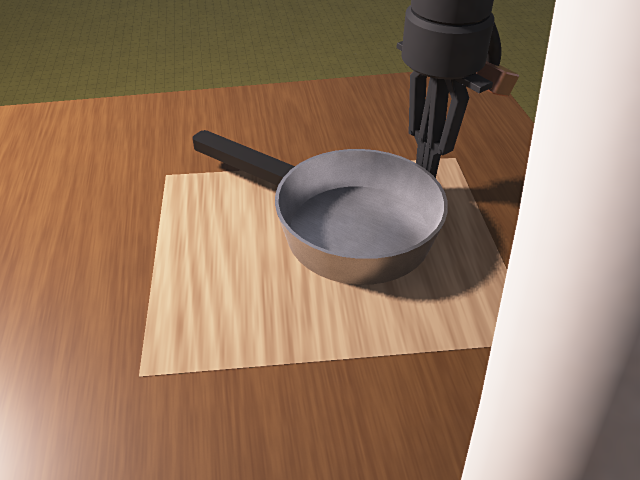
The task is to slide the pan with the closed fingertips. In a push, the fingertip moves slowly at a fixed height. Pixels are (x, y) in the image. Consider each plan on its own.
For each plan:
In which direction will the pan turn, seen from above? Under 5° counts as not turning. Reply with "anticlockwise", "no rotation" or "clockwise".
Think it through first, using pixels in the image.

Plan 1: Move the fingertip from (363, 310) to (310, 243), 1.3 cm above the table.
Center of mass: (351, 217)
Looking along the push, its line passes 5.3 cm left of the center of mass.
Pushing on the left turns it clockwise.
Answer: clockwise

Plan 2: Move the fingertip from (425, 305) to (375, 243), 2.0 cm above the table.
Center of mass: (351, 217)
Looking along the push, its line passes 0.1 cm left of the center of mass.
That leaves almost no lever to turn it.
Answer: no rotation

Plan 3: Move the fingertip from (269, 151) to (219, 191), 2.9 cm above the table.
Center of mass: (351, 217)
Looking along the push, its line passes 12.3 cm right of the center of mass.
Pushing on the right turns it counterclockwise.
Answer: anticlockwise
